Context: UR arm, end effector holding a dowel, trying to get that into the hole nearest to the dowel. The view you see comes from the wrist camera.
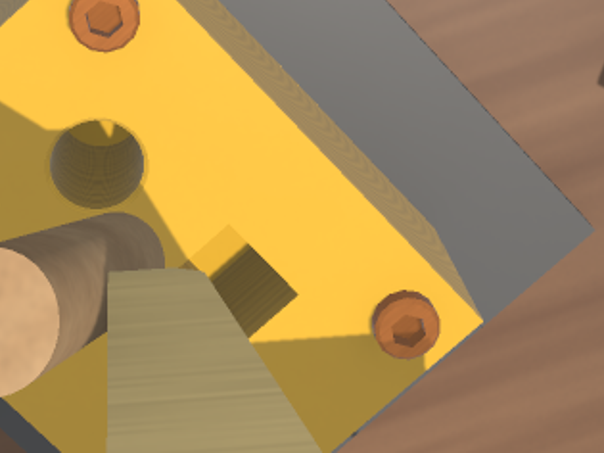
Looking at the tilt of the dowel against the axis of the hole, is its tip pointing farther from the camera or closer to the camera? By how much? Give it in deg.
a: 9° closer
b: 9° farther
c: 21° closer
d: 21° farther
d
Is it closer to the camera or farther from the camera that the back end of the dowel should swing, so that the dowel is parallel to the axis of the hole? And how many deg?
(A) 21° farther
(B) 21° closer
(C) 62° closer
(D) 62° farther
A
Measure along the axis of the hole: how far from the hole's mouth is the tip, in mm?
15 mm
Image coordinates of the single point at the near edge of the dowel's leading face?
(122, 212)
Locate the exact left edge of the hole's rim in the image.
(49, 165)
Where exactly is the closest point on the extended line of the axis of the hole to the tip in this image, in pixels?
(91, 241)
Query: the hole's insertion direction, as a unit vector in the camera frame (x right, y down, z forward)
[-0.07, -0.18, 0.98]
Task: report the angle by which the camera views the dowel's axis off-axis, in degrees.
14°
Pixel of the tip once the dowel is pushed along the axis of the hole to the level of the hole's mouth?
(118, 186)
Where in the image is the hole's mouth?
(96, 166)
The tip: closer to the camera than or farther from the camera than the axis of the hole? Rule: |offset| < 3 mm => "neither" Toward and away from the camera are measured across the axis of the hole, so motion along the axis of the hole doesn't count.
neither
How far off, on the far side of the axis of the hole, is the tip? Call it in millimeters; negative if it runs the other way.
2
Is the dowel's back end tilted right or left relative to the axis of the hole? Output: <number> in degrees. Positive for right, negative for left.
-13
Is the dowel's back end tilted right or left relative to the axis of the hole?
left
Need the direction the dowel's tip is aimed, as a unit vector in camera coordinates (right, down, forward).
[0.13, 0.18, 0.97]
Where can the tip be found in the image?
(115, 263)
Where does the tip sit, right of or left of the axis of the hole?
right
